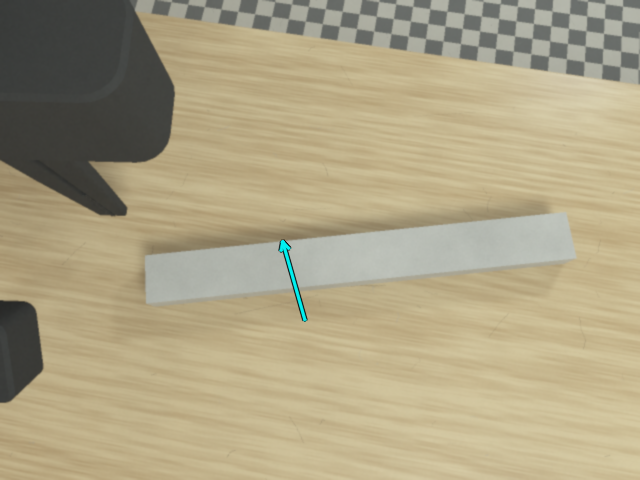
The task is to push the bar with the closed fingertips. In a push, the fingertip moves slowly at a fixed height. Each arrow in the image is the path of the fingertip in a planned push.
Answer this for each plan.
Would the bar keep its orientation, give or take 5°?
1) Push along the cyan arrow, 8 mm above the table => No.
